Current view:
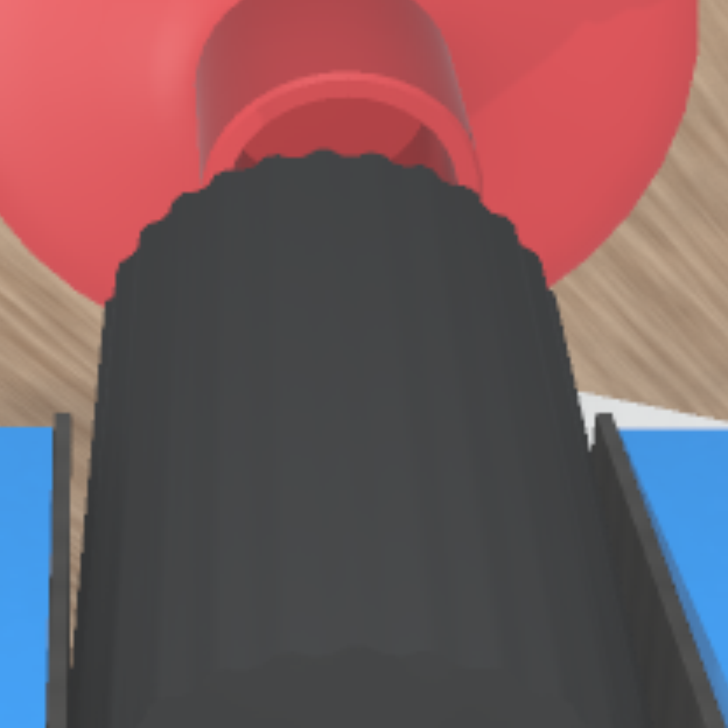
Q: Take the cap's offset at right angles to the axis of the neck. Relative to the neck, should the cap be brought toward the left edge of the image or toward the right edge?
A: It should be brought toward the right edge.
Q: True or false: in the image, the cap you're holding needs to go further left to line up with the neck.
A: False
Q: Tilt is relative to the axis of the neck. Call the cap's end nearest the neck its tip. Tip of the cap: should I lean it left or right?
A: Left.
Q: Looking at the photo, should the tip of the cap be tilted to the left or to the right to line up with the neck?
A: To the left.
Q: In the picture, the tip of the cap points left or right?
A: right
